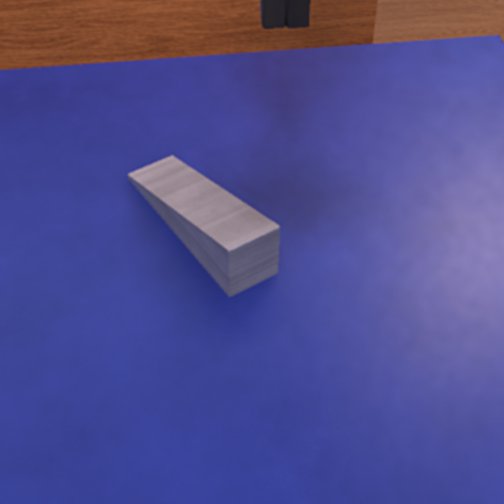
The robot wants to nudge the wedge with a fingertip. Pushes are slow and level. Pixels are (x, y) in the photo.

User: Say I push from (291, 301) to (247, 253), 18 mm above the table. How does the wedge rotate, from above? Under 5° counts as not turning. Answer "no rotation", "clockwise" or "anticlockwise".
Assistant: no rotation
